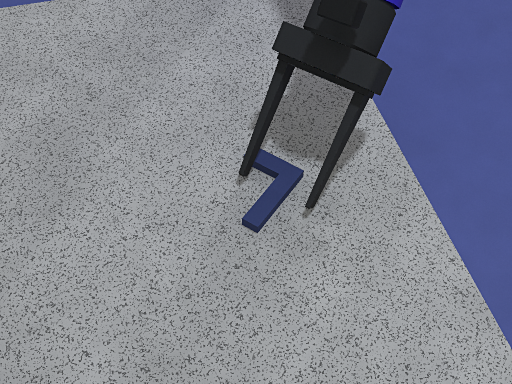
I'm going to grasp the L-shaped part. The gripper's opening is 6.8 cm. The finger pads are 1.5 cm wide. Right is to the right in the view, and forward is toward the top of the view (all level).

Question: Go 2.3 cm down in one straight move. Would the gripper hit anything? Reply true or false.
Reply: true
